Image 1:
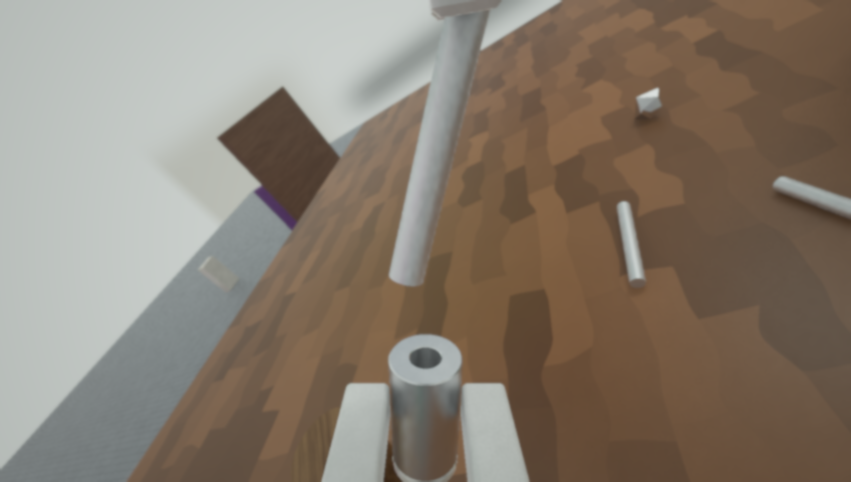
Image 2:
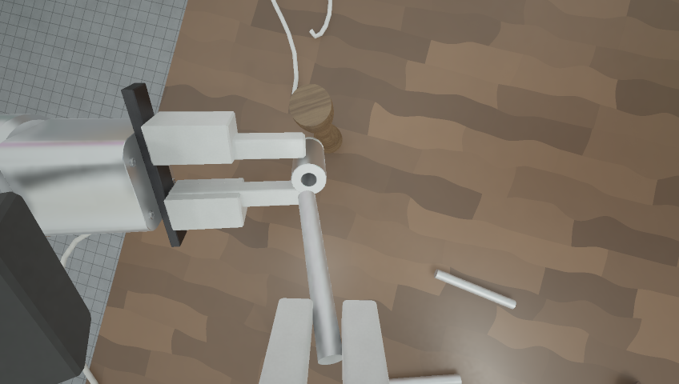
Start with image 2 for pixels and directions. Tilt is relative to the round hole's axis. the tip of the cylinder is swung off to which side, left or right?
left

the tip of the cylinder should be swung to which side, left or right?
right

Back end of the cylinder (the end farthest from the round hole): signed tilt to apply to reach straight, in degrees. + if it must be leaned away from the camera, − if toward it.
-13°

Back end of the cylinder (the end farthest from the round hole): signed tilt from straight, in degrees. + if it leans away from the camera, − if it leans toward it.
13°

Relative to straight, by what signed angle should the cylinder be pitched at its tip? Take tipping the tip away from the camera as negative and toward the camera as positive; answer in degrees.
-13°

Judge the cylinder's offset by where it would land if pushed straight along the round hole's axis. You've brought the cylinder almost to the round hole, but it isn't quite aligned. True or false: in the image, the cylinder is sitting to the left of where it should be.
True

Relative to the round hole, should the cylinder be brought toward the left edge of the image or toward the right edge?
It should be brought toward the right edge.

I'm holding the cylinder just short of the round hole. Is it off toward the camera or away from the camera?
It's off toward the camera.

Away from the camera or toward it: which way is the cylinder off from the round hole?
toward

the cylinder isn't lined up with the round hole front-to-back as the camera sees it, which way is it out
forward, toward the camera
